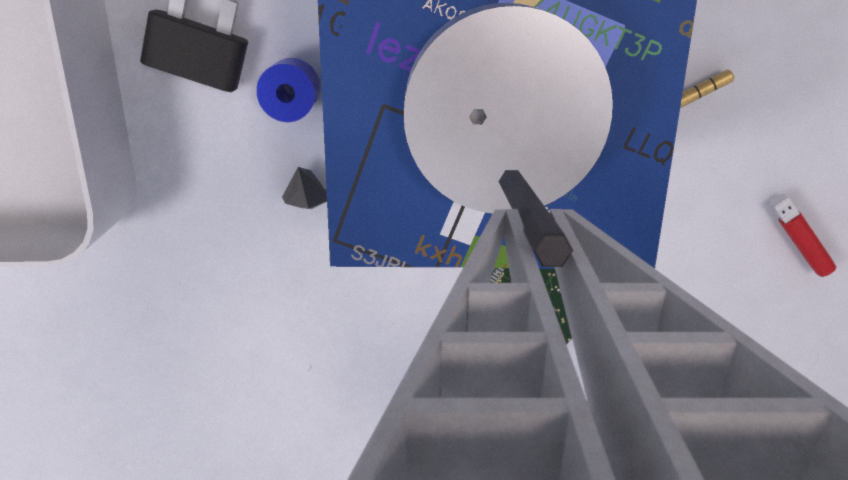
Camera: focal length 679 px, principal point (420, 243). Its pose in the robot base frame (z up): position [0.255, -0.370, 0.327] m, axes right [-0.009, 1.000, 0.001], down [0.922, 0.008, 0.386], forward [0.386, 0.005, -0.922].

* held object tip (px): (511, 181)
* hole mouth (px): (477, 116)
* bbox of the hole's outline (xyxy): [469, 108, 486, 124]
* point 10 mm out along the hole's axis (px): (480, 124)
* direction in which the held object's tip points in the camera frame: [0.02, -0.26, 0.97]

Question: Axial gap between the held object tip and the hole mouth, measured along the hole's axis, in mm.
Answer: Can't tell exactly from nearly end-on: probably 68 to 88 mm. A look from the side would help.
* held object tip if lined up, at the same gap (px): (509, 201)
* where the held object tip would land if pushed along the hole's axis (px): (479, 103)

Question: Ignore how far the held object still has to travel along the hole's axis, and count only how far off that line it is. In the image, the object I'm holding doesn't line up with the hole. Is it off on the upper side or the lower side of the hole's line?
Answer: upper

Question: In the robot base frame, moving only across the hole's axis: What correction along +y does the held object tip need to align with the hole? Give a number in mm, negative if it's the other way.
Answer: -0.2

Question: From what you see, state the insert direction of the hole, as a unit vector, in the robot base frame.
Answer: [0.00, 0.00, -1.00]

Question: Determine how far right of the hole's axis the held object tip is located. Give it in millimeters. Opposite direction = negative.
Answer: 0.2

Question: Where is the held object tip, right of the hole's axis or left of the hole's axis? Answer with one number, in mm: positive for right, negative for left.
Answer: 0.2

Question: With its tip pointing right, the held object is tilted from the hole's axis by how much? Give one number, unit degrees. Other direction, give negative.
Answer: 1.5

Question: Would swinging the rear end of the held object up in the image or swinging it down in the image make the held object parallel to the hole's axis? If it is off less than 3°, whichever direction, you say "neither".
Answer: down

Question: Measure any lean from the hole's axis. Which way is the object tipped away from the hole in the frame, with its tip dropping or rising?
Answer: dropping

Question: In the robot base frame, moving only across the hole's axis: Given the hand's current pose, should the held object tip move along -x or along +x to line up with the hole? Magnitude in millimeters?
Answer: 3.9 mm +x

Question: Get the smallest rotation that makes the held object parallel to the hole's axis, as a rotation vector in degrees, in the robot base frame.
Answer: [-2, 8, 0]
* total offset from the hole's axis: 3.9 mm
